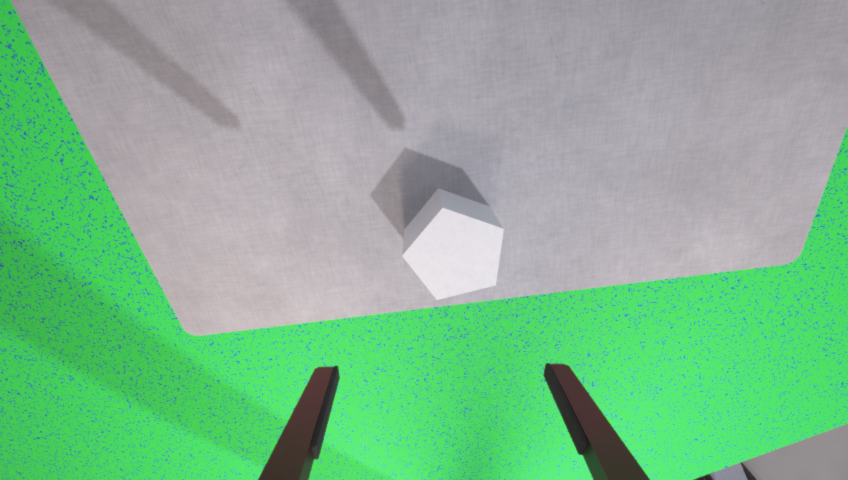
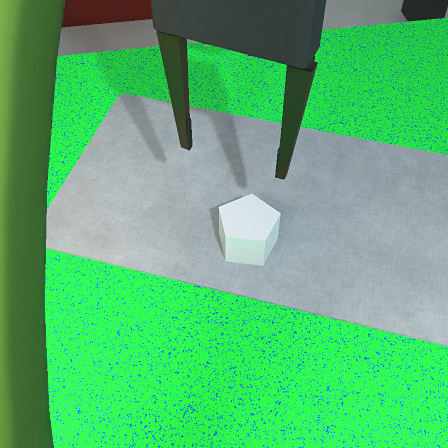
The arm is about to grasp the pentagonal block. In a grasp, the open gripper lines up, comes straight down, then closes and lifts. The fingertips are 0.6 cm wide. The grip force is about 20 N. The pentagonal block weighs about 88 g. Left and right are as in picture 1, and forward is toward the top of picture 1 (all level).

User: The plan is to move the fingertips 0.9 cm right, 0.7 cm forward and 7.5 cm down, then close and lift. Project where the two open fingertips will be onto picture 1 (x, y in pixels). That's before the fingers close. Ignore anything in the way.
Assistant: (379, 264) and (516, 263)

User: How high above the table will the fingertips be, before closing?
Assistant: 4.4 cm

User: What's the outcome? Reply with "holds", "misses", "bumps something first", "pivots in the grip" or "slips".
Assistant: misses

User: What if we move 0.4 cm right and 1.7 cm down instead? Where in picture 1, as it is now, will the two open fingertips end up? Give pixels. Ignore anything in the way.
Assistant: (356, 341) and (539, 339)

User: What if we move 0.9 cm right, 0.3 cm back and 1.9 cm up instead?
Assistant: (355, 418) and (587, 414)

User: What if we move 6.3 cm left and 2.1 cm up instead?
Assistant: (130, 424) and (376, 420)

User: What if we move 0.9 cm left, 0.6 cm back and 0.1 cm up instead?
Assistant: (316, 385) and (519, 382)
